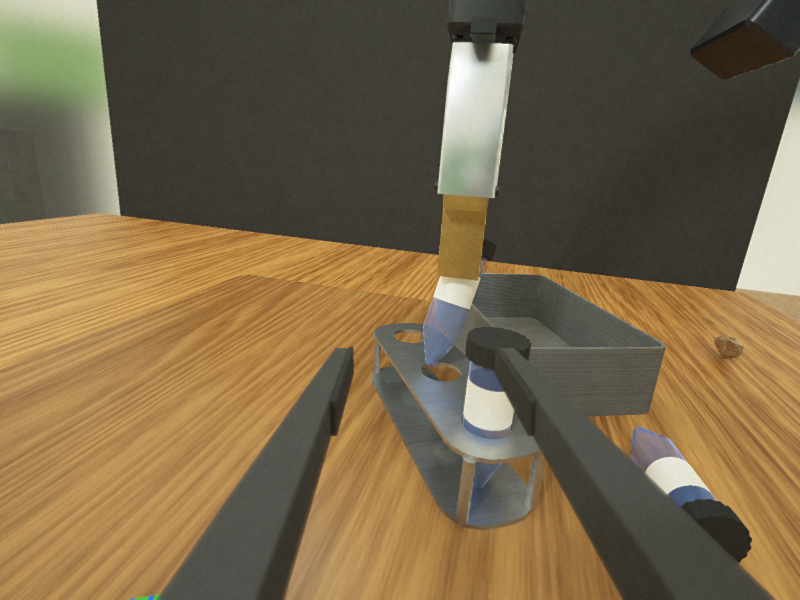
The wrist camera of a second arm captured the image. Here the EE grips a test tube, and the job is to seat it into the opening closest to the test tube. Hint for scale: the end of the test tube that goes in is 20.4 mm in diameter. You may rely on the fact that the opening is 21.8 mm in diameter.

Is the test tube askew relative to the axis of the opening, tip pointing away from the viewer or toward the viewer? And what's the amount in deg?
toward, 16.5 degrees
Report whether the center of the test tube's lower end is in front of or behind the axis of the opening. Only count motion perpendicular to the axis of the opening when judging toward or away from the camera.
behind
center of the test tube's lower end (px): (429, 364)
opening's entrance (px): (441, 371)
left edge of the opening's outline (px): (420, 369)
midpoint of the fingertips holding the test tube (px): (459, 269)
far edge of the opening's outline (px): (441, 362)
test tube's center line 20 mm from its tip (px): (442, 329)
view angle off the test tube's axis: 80.5 degrees
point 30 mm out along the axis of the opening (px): (446, 318)
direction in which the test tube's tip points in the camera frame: [-0.32, 0.95, 0.03]
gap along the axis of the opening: 2 mm
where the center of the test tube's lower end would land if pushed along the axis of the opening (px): (429, 367)
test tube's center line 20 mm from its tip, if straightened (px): (433, 330)
